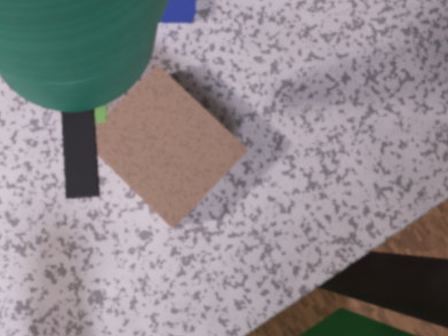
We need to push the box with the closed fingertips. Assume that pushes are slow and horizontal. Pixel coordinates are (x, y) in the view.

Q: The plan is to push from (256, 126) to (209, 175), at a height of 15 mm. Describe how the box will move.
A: It slides, and turns clockwise by about 30° (seen from above).
